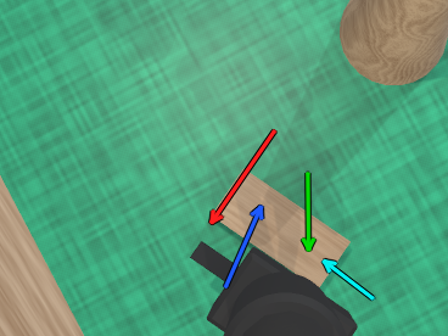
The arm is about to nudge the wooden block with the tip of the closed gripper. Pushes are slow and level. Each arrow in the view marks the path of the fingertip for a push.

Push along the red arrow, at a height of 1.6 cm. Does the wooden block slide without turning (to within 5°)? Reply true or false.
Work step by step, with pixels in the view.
The push goes from (274, 131) to (211, 222).
In the view, it goes mostly down.
The center of mass is at (280, 227).
The push's line passes left of the center of mass.
Pushing down, left of the center of mass, turns it counterclockwise.
Answer: false
